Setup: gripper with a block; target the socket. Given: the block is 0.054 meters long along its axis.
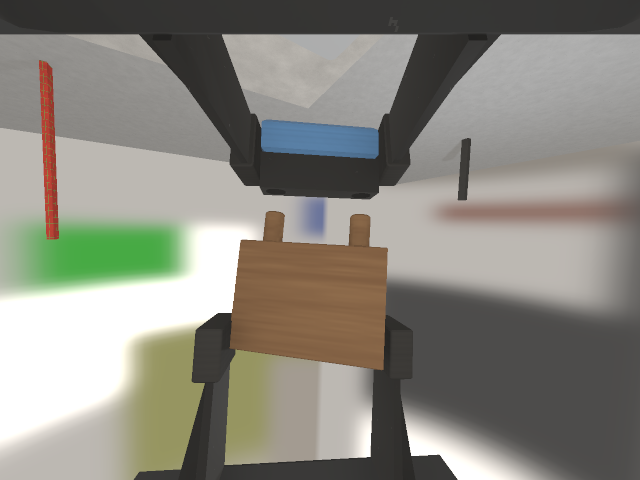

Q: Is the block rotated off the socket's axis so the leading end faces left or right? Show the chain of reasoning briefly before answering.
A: Leading end at [316, 214]
50 mm back along its center line: [306, 341]
If it were straight, that would be at [314, 339]
The difference has a component of 7.6 px left
At about 2.57 px/mm, that's 7.6 / 2.57 = 3.0 mm
Its rear end leans asin(3.0 / 50) = 3° that way, so its leading end points right
Answer: right

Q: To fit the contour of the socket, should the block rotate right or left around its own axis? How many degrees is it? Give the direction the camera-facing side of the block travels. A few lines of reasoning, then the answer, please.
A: Across its leading end, its midline runs from [266, 212] to [370, 216]
Matched to the socket, that would run from [263, 209] to [367, 219]
So it's rolled about 16° left
Answer: right, 16 degrees

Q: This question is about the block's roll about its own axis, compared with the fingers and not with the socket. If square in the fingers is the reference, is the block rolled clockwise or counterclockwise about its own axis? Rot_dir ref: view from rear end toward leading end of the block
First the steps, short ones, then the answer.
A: Across its leading end, its midline runs from [266, 212] to [370, 216]
Square in the fingers, that would run from [263, 209] to [367, 219]
So it's rolled about 16° counterclockwise
Answer: counterclockwise

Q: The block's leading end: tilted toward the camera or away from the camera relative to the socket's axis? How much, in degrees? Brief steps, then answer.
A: Leading end at [316, 214]
50 mm back along its center line: [306, 341]
If it were straight, that would be at [314, 339]
The difference has a component of 2.9 px toward the camera
At about 0.95 px/mm, that's 2.9 / 0.95 = 3.1 mm
Its rear end leans asin(3.1 / 50) = 4° that way, so its leading end points away from the camera
Answer: away, 4 degrees

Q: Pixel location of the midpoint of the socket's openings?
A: [319, 193]

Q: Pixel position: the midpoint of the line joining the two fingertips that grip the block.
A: [308, 321]

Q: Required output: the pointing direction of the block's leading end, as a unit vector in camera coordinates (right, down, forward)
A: [0.07, -0.99, 0.13]

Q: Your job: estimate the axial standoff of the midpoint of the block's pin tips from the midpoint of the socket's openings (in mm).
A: 8.8 mm

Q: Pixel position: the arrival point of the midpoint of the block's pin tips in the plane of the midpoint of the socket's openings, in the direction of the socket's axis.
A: [317, 193]

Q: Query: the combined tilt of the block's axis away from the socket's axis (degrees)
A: 5 degrees
